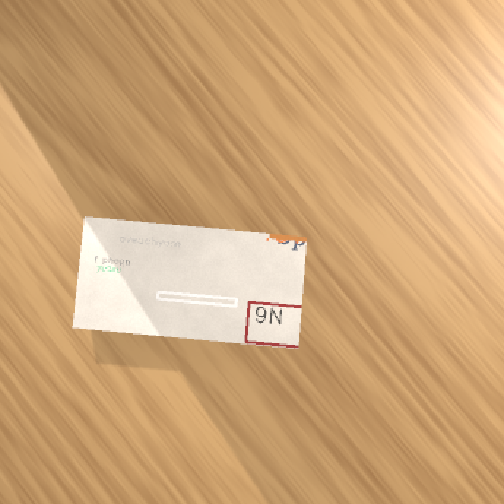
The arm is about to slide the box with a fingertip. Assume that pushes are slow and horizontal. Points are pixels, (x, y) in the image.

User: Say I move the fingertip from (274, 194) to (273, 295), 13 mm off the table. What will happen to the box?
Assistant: It slides, and turns clockwise by about 35° (seen from above).
